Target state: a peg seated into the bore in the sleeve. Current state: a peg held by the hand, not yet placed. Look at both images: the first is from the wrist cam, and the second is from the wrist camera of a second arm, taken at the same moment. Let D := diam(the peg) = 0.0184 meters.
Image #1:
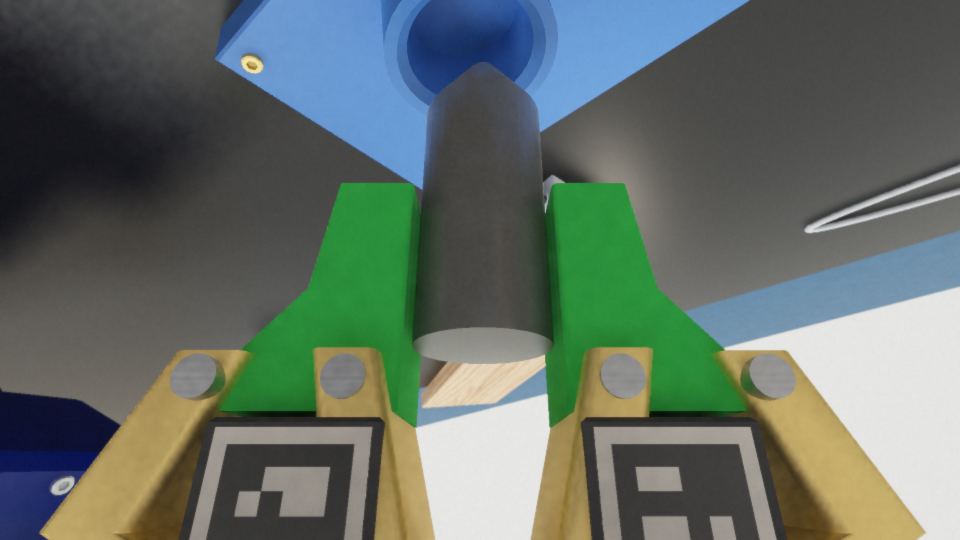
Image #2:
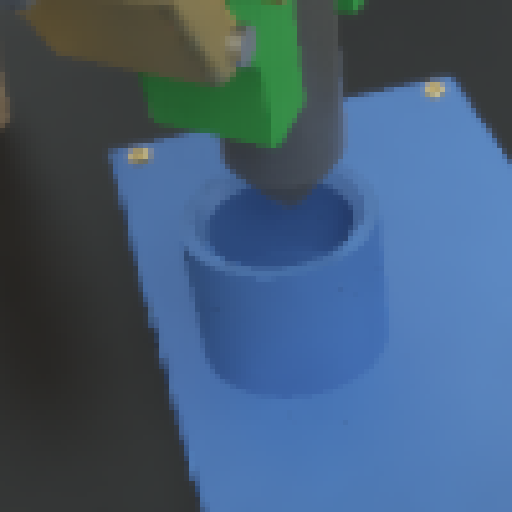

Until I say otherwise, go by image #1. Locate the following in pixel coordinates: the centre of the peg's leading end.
(482, 72)
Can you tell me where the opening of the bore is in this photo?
(472, 56)
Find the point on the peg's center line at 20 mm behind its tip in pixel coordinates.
(482, 165)
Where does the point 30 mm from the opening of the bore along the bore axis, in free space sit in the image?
(500, 190)
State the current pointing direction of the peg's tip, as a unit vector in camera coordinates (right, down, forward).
[0.00, -0.91, 0.42]
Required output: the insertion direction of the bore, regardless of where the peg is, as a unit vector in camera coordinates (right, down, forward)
[-0.15, -0.86, 0.48]
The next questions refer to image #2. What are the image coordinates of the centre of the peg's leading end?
(290, 195)
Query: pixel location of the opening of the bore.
(278, 213)
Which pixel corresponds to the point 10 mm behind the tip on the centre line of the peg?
(284, 148)
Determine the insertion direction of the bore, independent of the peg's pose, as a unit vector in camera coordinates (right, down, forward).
[0.06, 0.82, 0.57]
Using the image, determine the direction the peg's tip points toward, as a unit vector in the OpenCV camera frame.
[0.03, 0.72, 0.70]
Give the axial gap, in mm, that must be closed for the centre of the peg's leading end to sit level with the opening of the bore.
2 mm
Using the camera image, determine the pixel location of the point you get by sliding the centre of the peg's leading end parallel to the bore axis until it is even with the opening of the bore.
(292, 209)
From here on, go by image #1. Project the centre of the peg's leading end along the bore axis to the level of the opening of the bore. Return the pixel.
(480, 63)
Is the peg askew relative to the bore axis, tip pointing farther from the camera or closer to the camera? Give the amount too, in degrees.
3.0° closer
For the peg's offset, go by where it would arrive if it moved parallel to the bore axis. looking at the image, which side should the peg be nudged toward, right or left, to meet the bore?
left
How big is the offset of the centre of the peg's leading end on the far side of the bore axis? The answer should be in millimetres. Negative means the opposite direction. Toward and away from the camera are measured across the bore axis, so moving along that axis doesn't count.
2
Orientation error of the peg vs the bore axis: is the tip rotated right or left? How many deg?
9.0° right
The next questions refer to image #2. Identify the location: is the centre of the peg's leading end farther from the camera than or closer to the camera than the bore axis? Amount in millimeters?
1 mm farther
